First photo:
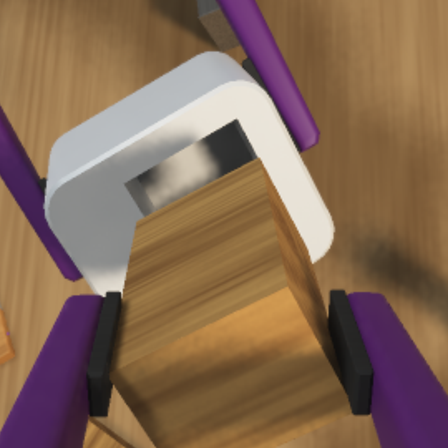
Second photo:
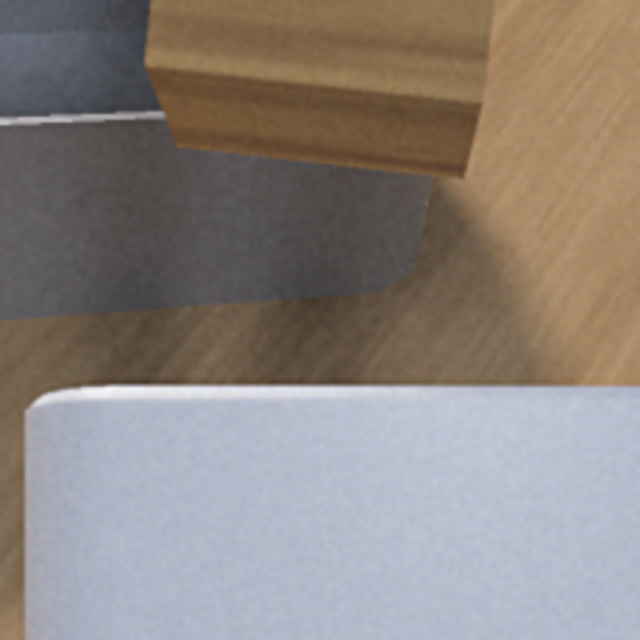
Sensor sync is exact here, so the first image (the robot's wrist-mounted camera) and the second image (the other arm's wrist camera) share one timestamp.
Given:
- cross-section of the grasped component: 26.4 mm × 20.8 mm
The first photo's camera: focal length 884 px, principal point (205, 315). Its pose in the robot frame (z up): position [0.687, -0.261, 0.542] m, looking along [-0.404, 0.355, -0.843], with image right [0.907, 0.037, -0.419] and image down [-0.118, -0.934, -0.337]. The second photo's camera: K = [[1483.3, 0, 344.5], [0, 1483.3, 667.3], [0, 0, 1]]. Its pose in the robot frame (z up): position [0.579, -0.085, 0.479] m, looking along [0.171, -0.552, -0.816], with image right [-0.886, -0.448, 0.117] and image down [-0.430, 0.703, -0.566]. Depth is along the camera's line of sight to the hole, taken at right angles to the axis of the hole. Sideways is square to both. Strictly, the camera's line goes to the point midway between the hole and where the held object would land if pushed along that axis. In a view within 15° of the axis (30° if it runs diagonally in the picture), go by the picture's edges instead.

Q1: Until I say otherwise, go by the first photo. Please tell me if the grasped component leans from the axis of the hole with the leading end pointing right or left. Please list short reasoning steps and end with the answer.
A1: Leading end at (222, 235)
50 mm back along its center line: (230, 358)
If it were straight, that would be at (274, 354)
The difference has a component of 41.9 px left
At about 7.03 px/mm, that's 41.9 / 7.03 = 6.0 mm
Its rear end leans asin(6.0 / 50) = 7° that way, so its leading end points right
Answer: right
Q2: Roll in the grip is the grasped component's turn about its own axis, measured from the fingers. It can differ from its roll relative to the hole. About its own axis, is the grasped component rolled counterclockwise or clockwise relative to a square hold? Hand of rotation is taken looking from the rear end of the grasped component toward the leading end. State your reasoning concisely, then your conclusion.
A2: Across its leading end, its midline runs from (163, 265) to (284, 204)
Square in the fingers, that would run from (154, 235) to (291, 234)
So it's rolled about 28° counterclockwise
Answer: counterclockwise
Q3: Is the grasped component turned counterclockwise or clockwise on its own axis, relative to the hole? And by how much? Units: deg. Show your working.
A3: Across its leading end, its midline runs from (163, 265) to (284, 204)
Matched to the hole, that would run from (163, 265) to (284, 203)
So it's rolled about 0°
Answer: 0 degrees
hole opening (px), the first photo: (204, 194)
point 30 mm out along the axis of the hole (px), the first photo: (225, 241)
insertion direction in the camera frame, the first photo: [-0.13, -0.42, 0.90]
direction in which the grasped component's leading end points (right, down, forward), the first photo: [0.00, -0.43, 0.90]
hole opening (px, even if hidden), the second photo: (317, 428)
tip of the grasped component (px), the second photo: (317, 127)
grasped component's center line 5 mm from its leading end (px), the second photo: (324, 67)
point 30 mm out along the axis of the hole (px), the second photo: (317, 73)
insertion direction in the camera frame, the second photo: [0.00, 1.00, -0.01]
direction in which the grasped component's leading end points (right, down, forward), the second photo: [-0.11, 0.99, 0.05]
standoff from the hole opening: 25.6 mm
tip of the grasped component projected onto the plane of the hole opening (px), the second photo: (317, 429)
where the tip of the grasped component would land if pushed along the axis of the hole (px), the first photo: (205, 195)
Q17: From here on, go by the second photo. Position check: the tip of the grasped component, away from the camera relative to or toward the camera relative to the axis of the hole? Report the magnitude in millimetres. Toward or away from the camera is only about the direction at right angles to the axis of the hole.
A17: away, 0.4 mm
